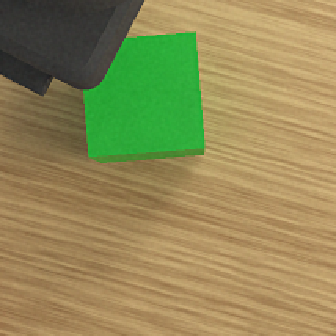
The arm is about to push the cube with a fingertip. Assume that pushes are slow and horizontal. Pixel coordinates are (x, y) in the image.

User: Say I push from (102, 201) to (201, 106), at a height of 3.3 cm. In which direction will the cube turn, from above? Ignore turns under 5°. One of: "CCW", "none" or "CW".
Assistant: CCW
